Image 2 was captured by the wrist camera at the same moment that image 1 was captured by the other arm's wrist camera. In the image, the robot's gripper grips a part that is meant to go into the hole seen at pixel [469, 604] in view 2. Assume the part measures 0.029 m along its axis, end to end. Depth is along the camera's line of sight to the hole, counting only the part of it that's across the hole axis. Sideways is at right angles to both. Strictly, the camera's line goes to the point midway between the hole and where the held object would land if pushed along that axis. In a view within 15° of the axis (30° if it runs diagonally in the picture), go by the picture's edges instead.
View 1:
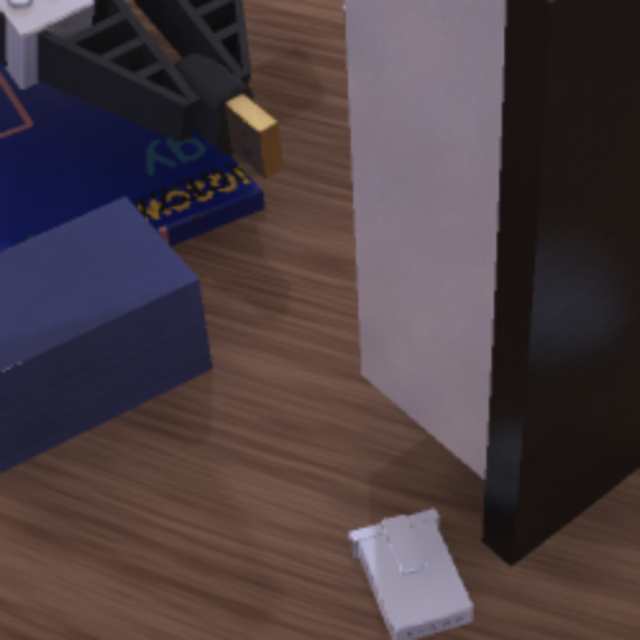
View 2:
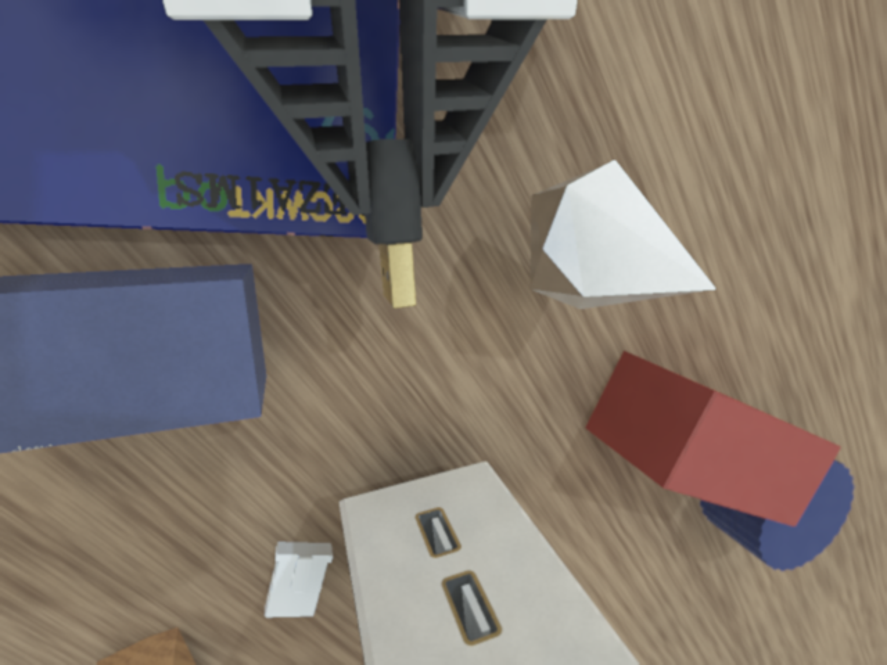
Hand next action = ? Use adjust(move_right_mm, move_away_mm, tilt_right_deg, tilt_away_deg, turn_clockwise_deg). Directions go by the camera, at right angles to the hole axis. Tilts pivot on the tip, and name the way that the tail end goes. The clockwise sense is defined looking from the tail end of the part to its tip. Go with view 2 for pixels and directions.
adjust(6.9, -29.9, -2, -1, -2)
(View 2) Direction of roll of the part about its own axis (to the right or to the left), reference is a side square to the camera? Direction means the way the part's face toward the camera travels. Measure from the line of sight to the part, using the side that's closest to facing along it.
Right
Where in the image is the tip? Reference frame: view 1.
[271, 151]
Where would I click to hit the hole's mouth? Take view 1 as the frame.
[440, 139]
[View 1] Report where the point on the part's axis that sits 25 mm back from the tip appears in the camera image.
[201, 92]
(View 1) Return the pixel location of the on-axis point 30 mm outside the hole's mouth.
[320, 57]
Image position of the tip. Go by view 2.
[399, 300]
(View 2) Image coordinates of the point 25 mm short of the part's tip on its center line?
[388, 169]
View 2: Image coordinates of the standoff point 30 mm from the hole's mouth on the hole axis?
[456, 452]
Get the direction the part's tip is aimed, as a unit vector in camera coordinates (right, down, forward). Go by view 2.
[0.05, 0.96, 0.29]
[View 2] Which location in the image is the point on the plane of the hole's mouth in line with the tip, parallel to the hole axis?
[422, 498]
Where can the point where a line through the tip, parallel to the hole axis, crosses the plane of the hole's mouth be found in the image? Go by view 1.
[439, 280]
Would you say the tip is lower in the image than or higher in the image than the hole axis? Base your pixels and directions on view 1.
Lower
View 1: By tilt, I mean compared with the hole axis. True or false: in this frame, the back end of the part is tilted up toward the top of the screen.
True
